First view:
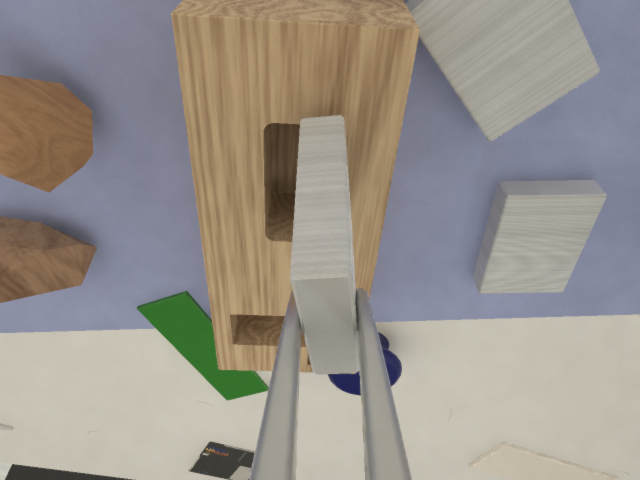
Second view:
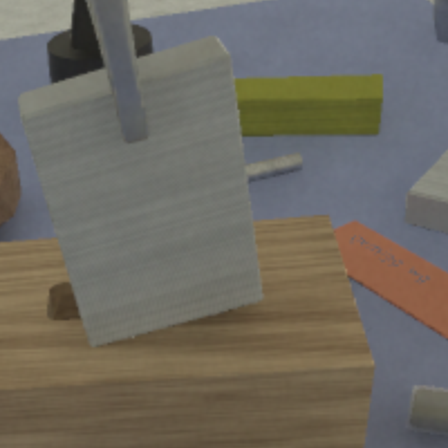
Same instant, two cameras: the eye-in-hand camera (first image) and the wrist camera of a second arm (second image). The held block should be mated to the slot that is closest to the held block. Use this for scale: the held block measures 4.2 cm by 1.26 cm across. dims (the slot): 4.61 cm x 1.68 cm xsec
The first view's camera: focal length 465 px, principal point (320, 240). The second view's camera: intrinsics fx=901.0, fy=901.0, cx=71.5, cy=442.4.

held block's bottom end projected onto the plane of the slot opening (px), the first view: (328, 168)
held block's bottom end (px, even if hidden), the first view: (328, 173)
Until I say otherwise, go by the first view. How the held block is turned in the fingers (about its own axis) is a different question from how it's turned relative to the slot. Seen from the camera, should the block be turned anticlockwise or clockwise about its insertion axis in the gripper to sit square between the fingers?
Clockwise
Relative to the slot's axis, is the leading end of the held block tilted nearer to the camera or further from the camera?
nearer
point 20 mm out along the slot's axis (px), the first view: (286, 225)
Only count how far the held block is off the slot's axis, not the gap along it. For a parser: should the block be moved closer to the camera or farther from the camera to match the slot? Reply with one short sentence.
It should be moved farther from the camera.
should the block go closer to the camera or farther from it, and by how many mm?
farther from the camera, 8.0 mm
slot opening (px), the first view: (289, 188)
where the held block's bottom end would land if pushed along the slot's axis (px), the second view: (172, 321)
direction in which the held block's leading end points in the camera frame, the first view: [0.01, -0.73, 0.68]
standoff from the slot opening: 2.7 mm
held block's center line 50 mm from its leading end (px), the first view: (329, 303)
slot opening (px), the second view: (138, 295)
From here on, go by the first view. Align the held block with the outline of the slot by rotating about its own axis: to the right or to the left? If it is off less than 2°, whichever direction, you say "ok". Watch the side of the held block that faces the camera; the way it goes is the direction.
right
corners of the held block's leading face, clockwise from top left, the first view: (302, 119), (341, 115), (349, 217), (317, 219)
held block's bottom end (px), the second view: (171, 312)
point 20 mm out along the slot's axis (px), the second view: (131, 225)
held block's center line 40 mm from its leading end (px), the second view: (138, 159)
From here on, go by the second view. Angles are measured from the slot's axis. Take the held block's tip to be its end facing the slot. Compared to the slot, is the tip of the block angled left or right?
Right.
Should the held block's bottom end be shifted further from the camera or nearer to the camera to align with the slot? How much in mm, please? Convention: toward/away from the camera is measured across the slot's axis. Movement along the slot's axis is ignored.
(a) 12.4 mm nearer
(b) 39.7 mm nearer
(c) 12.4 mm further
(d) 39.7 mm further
c
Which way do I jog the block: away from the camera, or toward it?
away
